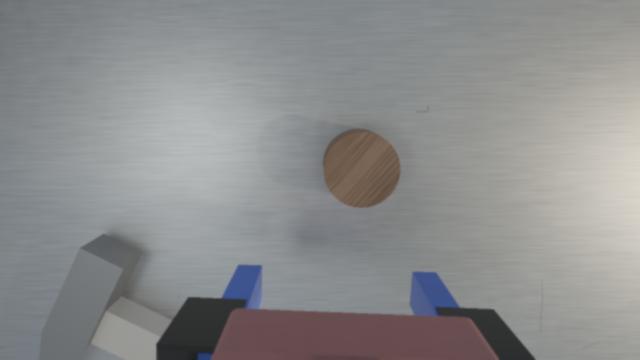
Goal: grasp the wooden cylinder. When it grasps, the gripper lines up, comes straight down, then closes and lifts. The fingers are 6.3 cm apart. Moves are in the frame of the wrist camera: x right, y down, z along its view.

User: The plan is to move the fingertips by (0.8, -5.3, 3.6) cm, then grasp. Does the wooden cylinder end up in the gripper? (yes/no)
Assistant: yes

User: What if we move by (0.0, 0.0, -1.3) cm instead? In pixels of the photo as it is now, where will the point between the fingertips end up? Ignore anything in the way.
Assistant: (337, 292)
